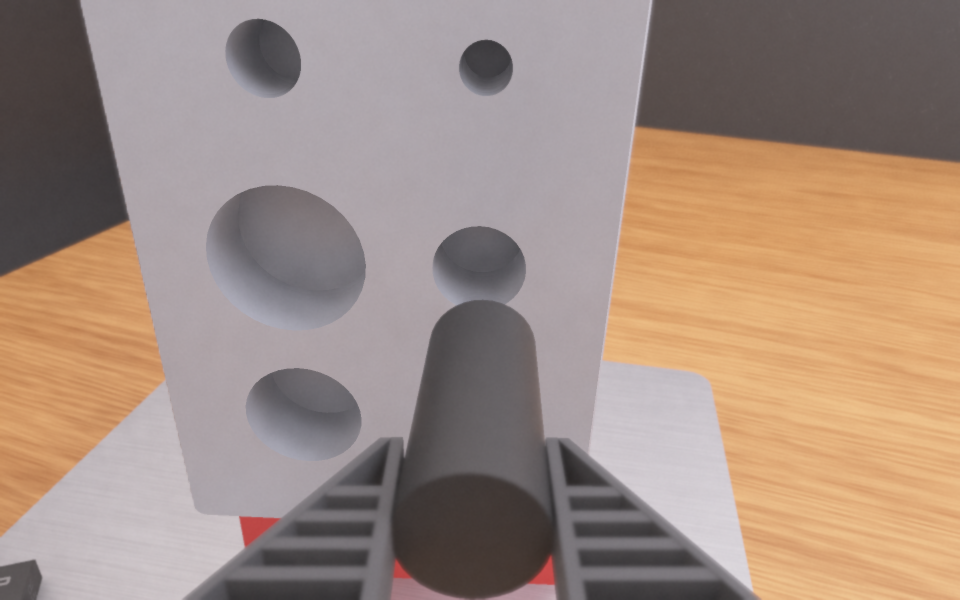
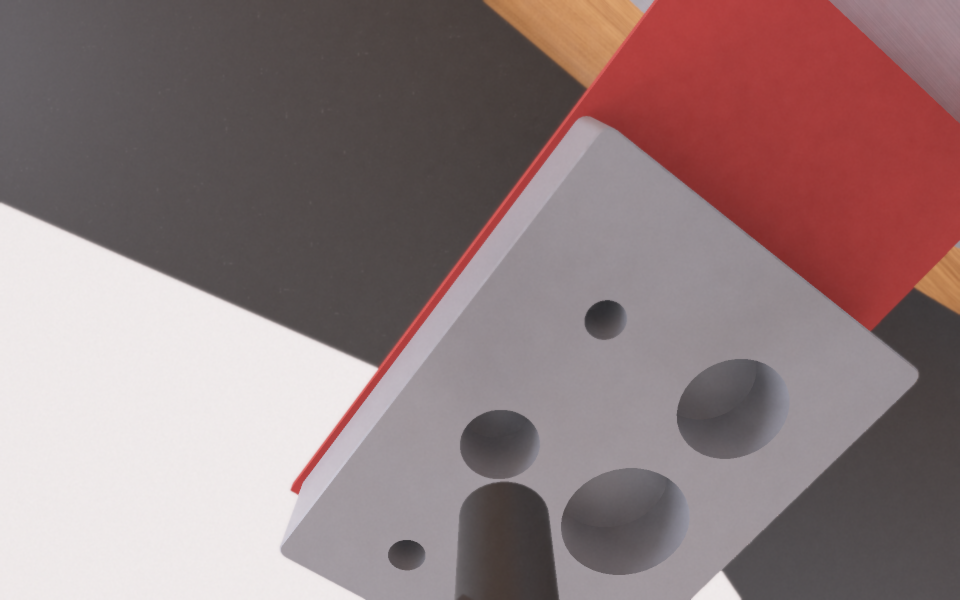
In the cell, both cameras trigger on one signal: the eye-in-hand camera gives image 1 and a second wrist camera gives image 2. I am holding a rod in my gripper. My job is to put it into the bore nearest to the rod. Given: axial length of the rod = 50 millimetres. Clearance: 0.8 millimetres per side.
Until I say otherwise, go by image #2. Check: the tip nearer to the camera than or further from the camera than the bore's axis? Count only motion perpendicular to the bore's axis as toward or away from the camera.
Nearer
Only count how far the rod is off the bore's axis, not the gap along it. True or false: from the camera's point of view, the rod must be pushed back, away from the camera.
True
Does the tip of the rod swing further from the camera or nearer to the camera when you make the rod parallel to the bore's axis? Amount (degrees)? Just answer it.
3 deg further
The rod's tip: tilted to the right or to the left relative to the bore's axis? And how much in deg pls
2 deg right
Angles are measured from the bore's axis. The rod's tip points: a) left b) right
b
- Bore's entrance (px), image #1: (479, 269)
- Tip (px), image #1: (482, 348)
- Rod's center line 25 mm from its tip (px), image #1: (478, 422)
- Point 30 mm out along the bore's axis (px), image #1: (474, 335)
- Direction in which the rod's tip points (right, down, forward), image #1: [0.02, -0.41, 0.91]
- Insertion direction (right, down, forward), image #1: [0.03, -0.47, 0.88]
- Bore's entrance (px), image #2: (499, 445)
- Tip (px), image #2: (504, 518)
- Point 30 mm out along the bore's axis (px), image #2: (506, 515)
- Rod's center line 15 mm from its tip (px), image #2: (505, 567)
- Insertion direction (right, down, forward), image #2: [-0.03, -0.34, 0.94]
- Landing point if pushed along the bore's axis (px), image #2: (496, 439)
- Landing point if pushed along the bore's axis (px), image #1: (486, 273)
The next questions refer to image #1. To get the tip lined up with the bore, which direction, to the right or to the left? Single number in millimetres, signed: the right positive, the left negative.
-1.7
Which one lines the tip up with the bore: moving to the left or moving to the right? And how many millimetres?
1.7 mm left
